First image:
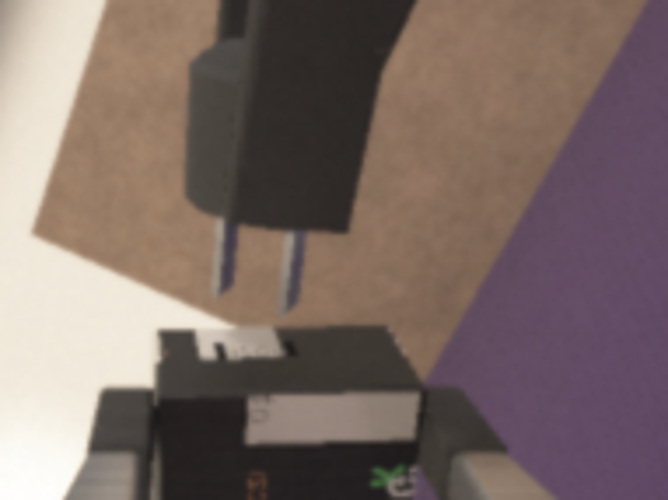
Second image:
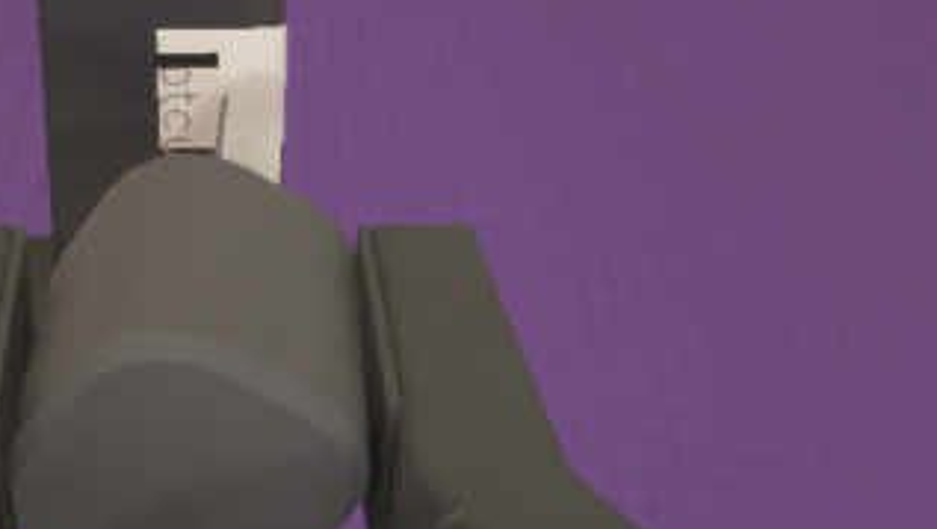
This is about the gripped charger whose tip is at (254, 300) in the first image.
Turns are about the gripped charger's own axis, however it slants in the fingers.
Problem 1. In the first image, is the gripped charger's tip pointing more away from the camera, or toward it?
Away
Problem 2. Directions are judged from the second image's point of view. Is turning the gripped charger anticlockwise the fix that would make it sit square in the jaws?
Yes
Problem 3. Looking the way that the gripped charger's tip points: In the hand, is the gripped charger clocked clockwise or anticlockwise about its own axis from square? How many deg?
Clockwise, 31°
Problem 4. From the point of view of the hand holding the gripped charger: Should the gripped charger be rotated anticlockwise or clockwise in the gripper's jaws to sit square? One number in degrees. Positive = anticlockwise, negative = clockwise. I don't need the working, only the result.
31
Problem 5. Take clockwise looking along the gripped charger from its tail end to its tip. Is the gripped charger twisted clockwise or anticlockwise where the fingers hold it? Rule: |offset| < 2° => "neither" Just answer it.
Clockwise
